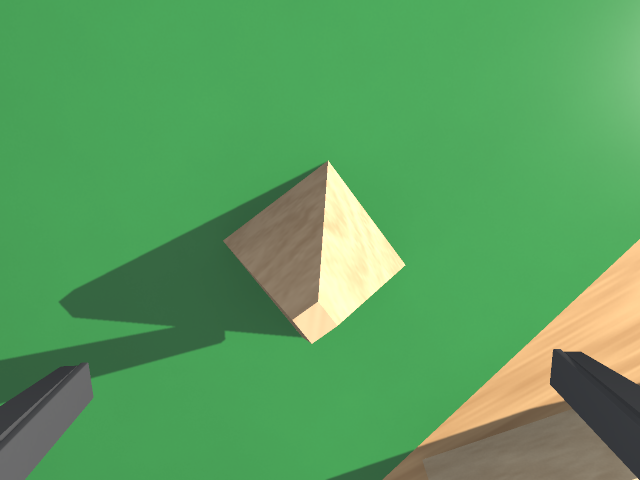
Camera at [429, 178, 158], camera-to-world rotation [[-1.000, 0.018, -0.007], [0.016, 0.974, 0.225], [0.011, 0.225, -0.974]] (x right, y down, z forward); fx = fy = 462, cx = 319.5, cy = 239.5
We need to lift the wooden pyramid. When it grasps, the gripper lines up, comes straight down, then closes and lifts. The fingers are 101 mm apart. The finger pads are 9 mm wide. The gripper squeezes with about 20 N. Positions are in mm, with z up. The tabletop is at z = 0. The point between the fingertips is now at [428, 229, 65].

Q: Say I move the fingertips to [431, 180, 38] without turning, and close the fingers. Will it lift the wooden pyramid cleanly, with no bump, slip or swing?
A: No

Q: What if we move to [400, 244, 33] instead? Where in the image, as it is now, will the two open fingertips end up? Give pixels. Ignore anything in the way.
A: [247, 365] and [588, 355]

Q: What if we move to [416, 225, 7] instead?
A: [207, 277] and [503, 268]
